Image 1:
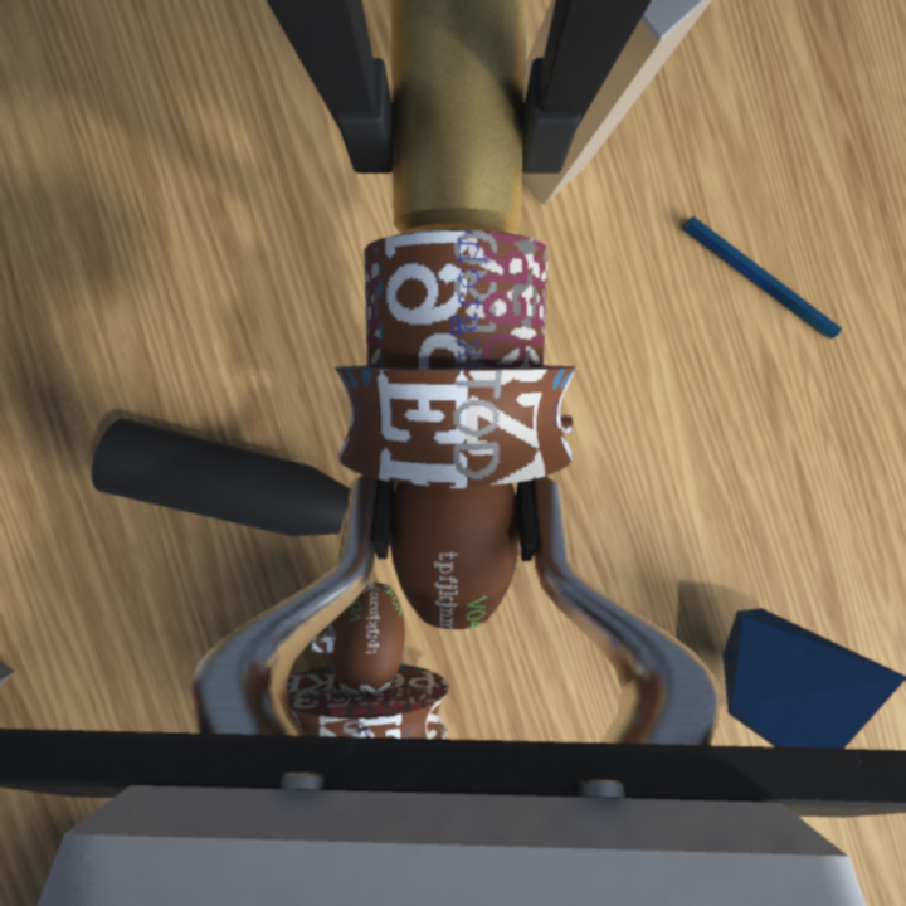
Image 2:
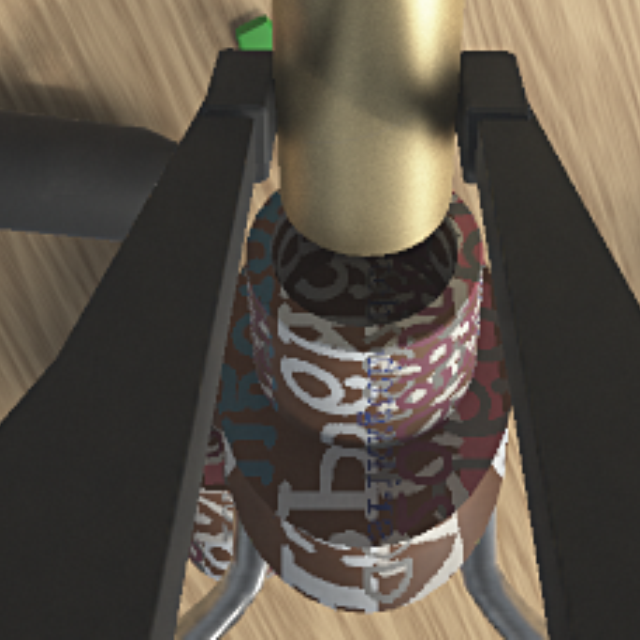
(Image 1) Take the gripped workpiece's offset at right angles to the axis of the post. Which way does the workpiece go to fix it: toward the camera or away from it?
Away from the camera, 5 mm.
